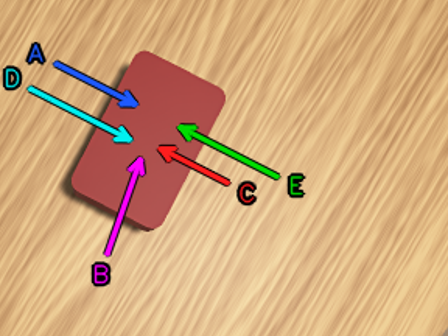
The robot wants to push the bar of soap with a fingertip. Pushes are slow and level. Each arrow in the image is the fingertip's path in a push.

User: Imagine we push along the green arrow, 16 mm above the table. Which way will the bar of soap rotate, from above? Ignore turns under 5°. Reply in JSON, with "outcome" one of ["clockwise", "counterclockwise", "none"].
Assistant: {"outcome": "counterclockwise"}
